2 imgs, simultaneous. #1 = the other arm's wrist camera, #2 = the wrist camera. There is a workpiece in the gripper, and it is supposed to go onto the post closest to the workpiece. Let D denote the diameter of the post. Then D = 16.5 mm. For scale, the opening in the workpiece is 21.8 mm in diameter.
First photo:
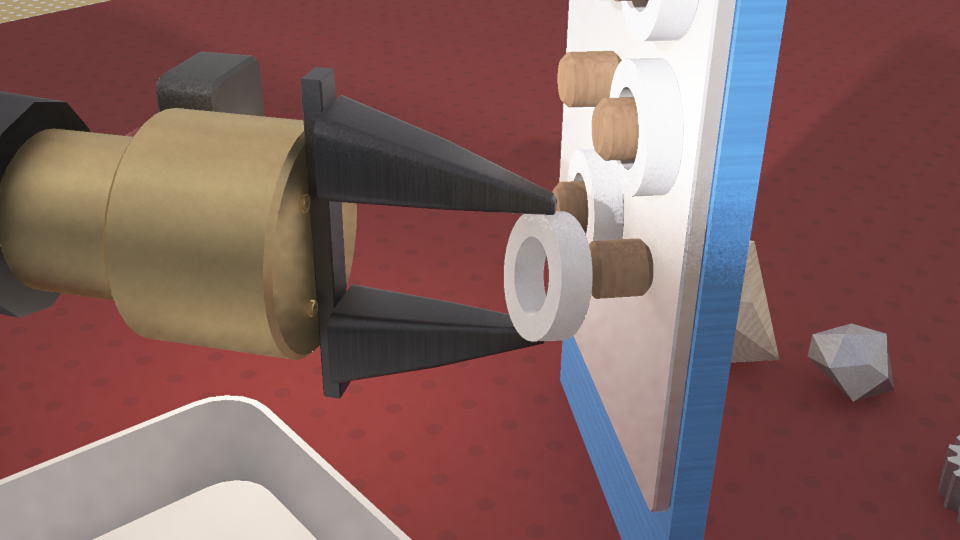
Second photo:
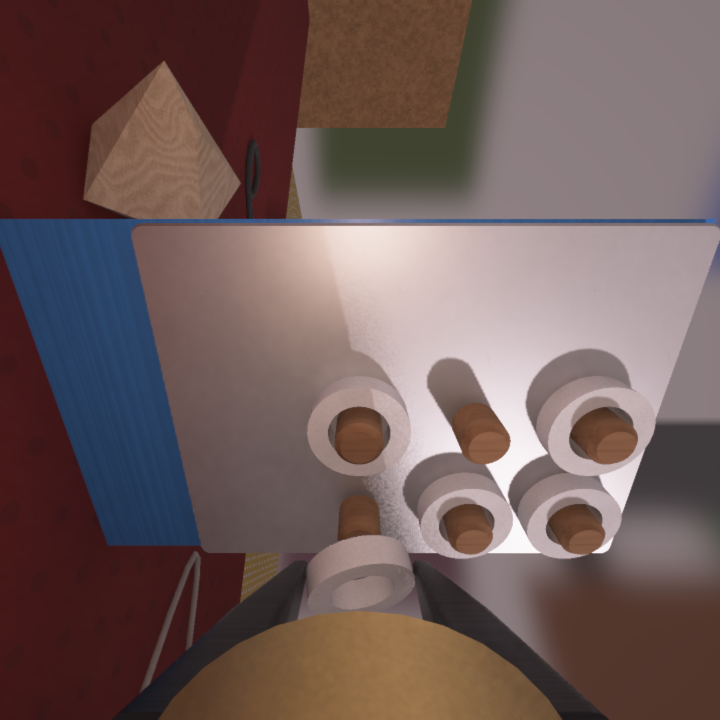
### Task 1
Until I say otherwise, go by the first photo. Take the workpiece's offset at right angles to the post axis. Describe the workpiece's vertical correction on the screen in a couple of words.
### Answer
Move it up
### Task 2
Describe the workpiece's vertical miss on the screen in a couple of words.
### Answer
Too far down
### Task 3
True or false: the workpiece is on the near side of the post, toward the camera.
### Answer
True
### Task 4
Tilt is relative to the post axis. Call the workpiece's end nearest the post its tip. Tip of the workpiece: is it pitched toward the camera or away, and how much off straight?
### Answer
Away, 15°
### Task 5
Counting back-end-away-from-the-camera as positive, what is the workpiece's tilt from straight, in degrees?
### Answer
-15 degrees
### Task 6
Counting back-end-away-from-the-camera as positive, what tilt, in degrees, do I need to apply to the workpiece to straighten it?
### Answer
15 degrees
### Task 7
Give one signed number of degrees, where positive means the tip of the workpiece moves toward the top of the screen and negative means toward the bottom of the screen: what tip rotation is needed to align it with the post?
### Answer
3
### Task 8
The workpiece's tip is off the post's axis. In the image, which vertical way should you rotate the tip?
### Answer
Up
